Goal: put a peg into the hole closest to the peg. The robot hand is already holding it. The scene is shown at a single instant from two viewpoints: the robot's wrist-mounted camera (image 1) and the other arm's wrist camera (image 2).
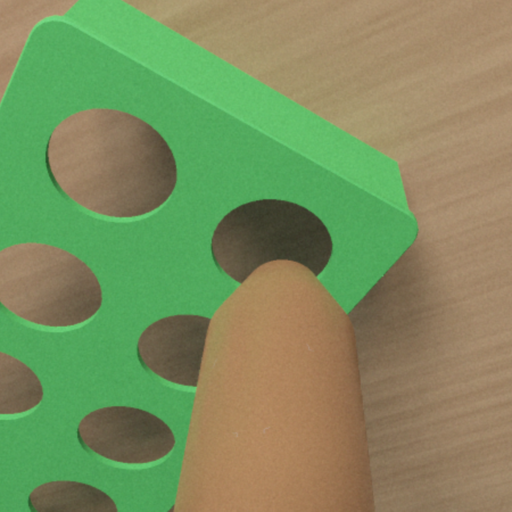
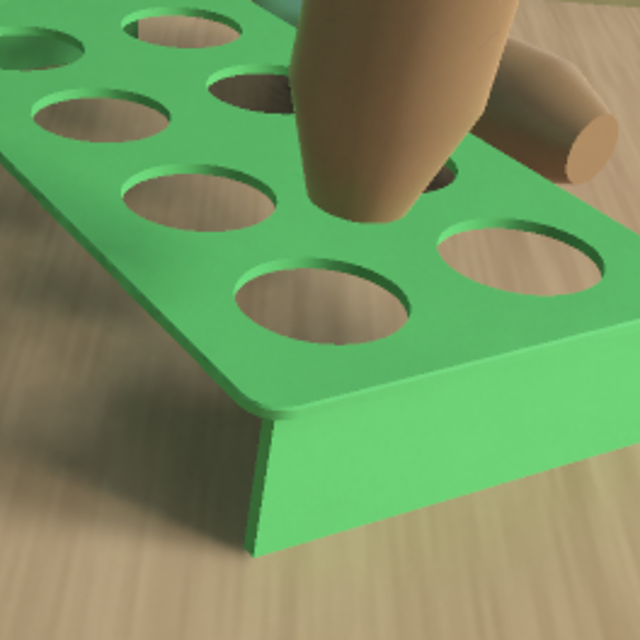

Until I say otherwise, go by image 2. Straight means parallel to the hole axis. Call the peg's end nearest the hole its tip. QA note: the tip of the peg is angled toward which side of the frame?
Left

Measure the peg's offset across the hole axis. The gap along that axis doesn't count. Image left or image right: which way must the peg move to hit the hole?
Image left

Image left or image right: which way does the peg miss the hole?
Image right

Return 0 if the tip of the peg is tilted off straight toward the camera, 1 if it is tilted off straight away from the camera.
1

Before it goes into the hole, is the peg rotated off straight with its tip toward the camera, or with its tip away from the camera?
It's rotated with its tip away from the camera.

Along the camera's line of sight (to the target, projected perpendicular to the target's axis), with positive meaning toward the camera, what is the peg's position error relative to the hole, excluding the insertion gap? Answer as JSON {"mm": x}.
{"mm": 4.2}

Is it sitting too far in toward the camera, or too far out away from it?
Too far in toward the camera

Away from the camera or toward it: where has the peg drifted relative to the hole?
Toward it
